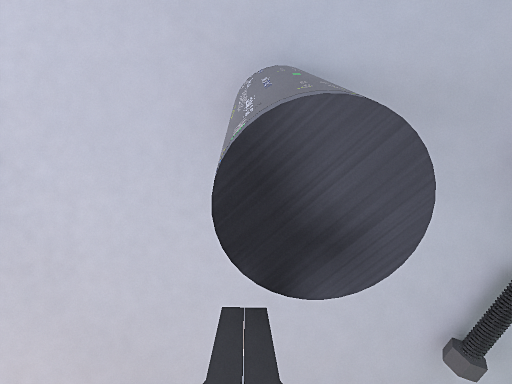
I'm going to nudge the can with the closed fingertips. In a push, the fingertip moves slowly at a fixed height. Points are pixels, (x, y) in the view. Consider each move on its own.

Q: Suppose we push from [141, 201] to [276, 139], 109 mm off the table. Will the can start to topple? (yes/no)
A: yes

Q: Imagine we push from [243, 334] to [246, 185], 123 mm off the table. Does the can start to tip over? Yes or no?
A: Yes
